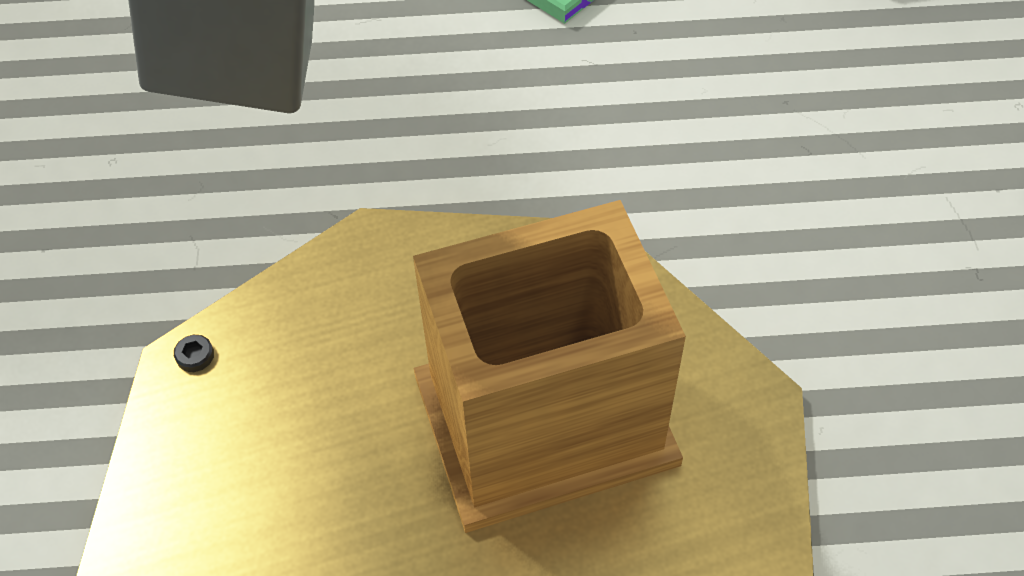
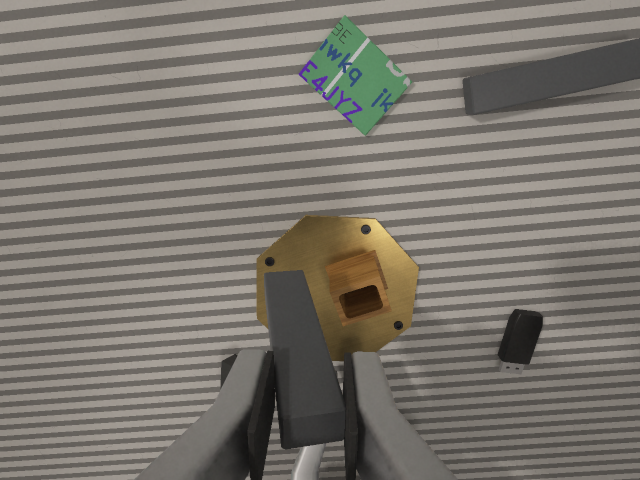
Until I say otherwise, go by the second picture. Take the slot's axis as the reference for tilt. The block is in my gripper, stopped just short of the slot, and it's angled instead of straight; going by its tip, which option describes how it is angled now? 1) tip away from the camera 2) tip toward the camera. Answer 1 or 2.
2

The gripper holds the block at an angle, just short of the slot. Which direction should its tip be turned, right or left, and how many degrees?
Right, 12 degrees

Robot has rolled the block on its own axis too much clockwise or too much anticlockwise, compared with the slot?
clockwise

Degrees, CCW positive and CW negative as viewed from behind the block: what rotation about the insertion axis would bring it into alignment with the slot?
21°

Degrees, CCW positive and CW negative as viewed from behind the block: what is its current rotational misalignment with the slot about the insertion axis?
-21°

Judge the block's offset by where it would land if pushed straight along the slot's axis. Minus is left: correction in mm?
38 mm

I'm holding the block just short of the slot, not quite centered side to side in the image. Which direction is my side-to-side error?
Leftward.

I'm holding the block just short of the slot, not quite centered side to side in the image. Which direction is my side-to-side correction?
Rightward.

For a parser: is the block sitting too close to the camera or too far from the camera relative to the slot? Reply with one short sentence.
It is too close to the camera.

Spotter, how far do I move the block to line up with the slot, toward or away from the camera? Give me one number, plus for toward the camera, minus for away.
-19 mm
